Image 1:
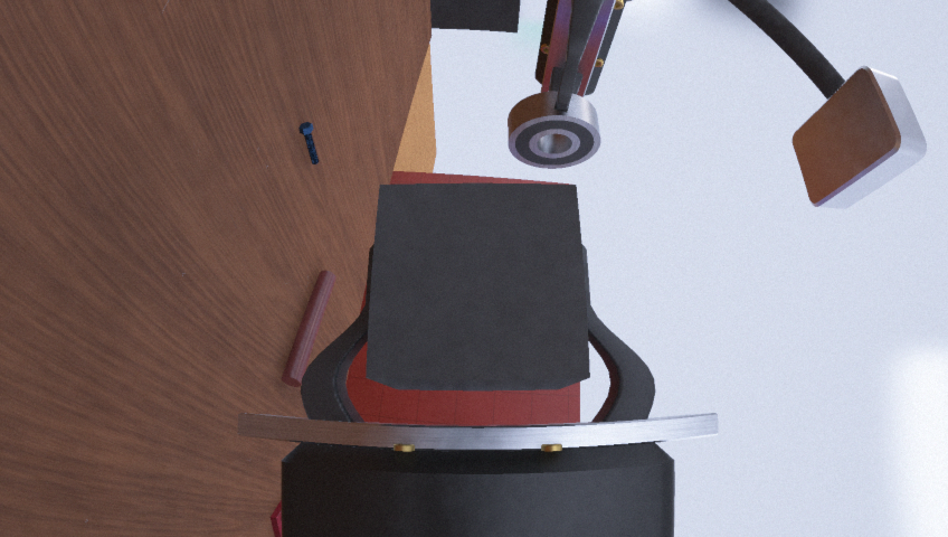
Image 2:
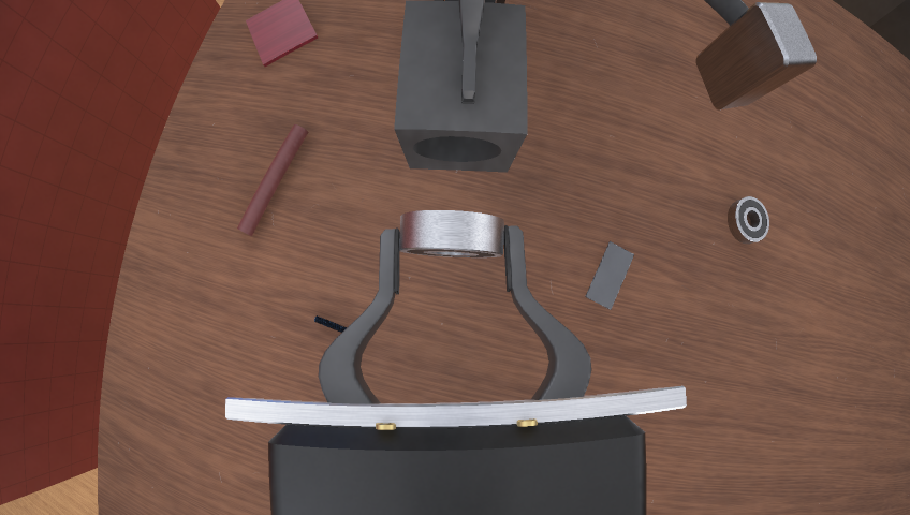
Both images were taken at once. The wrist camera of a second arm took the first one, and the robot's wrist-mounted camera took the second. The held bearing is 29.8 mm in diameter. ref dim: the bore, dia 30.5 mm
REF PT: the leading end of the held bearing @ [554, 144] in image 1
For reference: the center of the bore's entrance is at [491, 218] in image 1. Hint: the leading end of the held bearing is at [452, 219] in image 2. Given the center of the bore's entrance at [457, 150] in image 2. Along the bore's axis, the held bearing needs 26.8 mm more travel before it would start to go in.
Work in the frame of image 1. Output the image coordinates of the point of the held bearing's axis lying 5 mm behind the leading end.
[553, 131]
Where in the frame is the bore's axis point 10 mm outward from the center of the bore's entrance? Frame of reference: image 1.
[490, 188]
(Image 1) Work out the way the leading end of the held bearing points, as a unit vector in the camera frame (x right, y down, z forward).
[-0.02, 0.95, -0.32]
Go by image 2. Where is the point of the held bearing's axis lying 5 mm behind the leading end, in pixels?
[451, 236]
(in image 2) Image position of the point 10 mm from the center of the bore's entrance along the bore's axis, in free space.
[456, 178]
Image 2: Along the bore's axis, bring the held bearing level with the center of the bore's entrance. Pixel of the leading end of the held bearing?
[455, 130]
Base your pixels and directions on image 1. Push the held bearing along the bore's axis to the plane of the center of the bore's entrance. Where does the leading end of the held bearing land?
[561, 219]
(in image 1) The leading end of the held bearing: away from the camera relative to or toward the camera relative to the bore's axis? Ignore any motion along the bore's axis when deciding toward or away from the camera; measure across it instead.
away
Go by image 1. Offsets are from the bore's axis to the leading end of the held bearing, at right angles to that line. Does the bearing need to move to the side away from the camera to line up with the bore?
No
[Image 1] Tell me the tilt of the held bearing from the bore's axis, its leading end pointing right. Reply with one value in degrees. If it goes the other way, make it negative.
-1
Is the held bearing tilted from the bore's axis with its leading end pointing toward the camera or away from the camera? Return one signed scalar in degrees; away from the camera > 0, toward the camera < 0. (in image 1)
-1
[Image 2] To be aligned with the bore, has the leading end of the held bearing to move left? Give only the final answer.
no
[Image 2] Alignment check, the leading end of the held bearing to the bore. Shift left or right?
right
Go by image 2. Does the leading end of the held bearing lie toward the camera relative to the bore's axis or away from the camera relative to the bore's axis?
toward
